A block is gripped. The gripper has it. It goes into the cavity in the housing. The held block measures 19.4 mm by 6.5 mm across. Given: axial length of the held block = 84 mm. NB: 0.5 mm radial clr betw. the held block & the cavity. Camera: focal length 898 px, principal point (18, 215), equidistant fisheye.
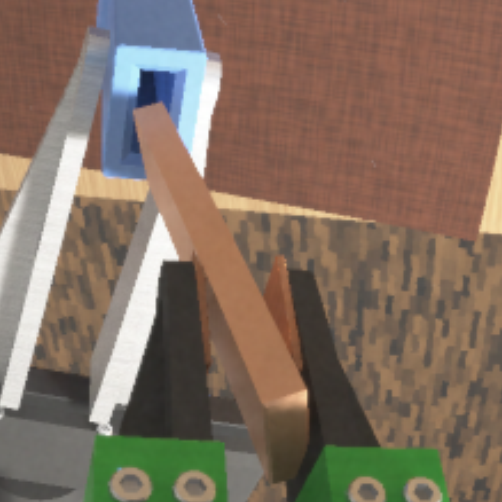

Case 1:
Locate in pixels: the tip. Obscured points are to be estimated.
(154, 143)
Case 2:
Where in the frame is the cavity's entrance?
(152, 117)
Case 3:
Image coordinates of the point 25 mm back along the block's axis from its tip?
(185, 208)
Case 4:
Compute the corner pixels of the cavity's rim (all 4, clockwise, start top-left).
(140, 73), (176, 76), (164, 160), (130, 157)
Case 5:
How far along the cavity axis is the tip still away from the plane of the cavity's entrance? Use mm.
1.0 mm
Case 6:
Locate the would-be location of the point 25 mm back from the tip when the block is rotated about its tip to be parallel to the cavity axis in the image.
(161, 209)
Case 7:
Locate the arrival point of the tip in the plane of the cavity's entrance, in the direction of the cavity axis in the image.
(154, 140)
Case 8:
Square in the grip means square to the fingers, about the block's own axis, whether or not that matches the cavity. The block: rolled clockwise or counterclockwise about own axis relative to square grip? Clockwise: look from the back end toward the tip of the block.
counterclockwise
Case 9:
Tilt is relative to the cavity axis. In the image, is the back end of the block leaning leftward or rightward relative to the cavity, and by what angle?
Rightward, 11°
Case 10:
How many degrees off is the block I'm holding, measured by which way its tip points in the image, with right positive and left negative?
-11°
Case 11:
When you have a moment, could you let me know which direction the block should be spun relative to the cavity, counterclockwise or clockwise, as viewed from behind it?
Clockwise
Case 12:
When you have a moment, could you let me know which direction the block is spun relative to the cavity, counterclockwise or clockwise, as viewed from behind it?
Counterclockwise
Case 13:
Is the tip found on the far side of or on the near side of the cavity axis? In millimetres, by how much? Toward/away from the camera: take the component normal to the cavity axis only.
5.6 mm to the far side
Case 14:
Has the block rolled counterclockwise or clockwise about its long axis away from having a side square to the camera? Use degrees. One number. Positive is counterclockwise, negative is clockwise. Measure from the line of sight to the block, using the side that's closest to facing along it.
-12
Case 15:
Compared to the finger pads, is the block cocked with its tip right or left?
left
